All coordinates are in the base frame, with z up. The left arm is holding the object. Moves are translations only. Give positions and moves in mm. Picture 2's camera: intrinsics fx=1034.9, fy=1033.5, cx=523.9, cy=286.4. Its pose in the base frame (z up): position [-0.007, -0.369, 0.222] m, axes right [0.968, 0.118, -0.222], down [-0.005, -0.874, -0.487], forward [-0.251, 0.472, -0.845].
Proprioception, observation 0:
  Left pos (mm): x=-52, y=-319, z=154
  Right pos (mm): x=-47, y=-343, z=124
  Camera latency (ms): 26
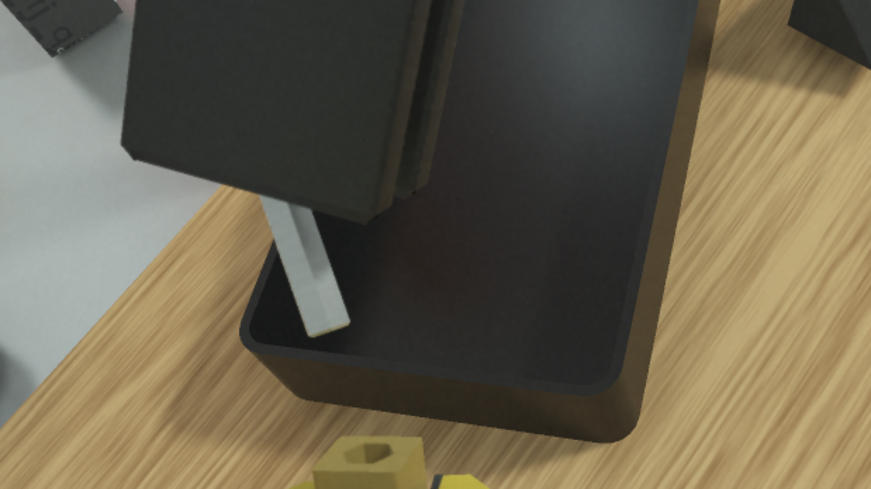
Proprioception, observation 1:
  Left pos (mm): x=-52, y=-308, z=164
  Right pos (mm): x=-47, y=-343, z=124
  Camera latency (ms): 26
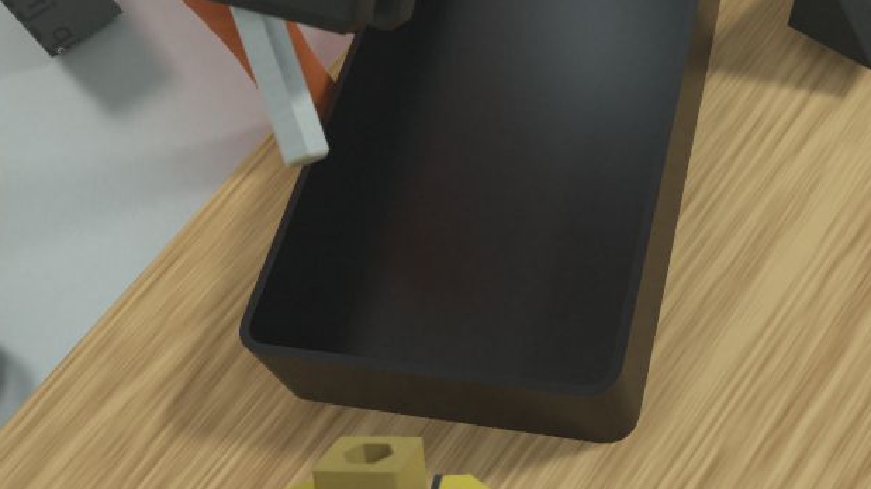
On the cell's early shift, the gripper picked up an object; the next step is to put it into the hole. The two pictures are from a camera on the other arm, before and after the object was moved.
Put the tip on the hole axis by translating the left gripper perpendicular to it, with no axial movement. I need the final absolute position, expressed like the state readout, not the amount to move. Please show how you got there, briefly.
Now at x=-52, y=-308, z=164
Move by x=2, y=1, z=-1
x: -52 + 2 = -50
y: -308 + 1 = -307
z: 164 - 1 = 163
Final answer: x=-50, y=-307, z=163
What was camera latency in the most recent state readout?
26 ms
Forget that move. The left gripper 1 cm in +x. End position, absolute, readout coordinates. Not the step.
x=-42, y=-308, z=164
